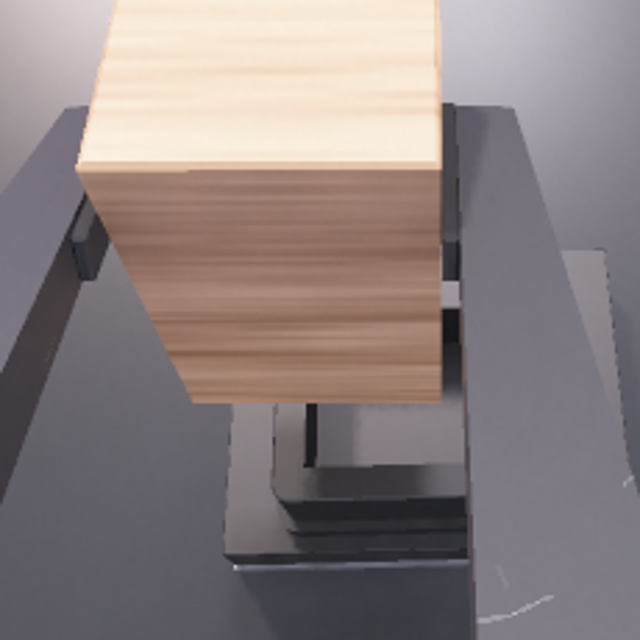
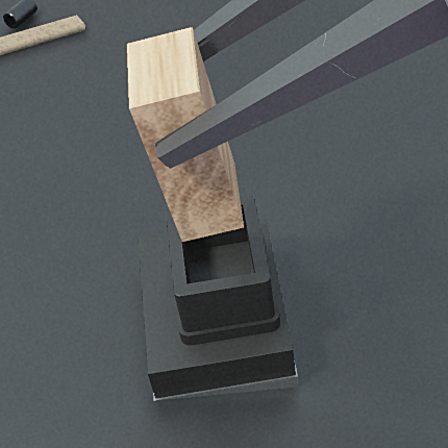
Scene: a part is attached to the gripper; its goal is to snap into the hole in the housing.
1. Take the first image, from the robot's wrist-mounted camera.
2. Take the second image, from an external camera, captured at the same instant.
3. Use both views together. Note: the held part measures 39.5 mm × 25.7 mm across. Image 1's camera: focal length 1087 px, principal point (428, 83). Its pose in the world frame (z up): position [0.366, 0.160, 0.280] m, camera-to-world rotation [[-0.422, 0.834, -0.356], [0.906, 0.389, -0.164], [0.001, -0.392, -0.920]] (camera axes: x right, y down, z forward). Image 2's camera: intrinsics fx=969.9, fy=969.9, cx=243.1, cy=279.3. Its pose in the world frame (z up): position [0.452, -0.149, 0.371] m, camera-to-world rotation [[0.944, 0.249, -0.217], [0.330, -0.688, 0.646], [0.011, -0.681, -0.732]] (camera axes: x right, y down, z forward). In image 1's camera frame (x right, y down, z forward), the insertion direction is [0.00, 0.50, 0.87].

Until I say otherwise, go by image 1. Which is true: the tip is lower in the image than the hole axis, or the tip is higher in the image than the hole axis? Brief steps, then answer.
Tip at (322, 329), hole at (418, 383)
Gap along the axis ≈ 40.0 mm
Pushed straight in, it lands at (339, 390)
Its miss has a component of 6.9 px toward the bottom of the picture
Scale that way ≈ 5.05 px/mm
Offset = 6.9 / 5.05 = 1.4 mm
=> lower
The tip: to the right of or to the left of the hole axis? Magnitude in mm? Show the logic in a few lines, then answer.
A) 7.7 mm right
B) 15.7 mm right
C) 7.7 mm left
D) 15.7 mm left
Tip at (322, 329), hole at (418, 383)
Gap along the axis ≈ 40.0 mm
Pushed straight in, it lands at (339, 390)
Its miss has a component of 78.7 px left
Scale that way ≈ 5.02 px/mm
Offset = 78.7 / 5.02 = 15.7 mm
=> D
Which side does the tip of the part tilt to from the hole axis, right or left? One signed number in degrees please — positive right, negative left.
0
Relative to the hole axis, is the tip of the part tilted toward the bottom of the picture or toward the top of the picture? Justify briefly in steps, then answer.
Tip at (322, 329)
50 mm back along its center line: (288, 170)
If it were straight, that would be at (287, 210)
The difference has a component of 41.2 px toward the top of the picture
At about 7.14 px/mm, that's 41.2 / 7.14 = 5.8 mm
Its tail end leans asin(5.8 / 50) = 7° that way, so its tip points toward the bottom of the picture
=> down
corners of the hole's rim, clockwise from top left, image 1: (308, 311), (524, 306), (535, 461), (303, 467)
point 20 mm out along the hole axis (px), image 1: (417, 355)
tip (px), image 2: (209, 202)
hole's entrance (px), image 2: (215, 243)
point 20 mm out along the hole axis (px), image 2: (209, 211)
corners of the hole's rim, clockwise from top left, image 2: (178, 215), (242, 204), (255, 272), (186, 284)
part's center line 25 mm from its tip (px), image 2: (194, 158)
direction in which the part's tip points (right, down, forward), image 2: [0.22, 0.64, 0.74]
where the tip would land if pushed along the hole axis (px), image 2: (221, 267)
